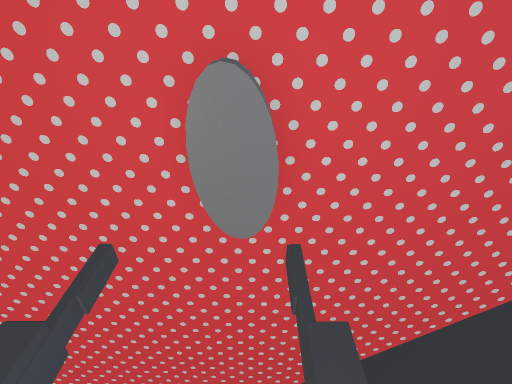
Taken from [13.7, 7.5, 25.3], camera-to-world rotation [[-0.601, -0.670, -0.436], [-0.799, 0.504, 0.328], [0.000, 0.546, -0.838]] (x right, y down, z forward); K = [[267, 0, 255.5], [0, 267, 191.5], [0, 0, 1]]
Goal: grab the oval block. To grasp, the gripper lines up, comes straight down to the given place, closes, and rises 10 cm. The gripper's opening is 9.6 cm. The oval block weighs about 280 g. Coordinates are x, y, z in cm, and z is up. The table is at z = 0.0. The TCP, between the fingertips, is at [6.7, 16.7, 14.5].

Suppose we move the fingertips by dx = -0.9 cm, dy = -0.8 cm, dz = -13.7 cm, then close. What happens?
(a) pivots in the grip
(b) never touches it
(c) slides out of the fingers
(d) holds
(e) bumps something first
d

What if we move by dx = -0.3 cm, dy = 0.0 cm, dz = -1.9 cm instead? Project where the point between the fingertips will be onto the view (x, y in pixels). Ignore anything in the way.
[209, 232]

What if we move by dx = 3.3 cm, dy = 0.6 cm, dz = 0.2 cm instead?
[146, 223]

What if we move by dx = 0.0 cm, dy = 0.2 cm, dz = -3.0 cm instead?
[207, 219]

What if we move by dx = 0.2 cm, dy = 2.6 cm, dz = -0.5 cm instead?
[169, 262]
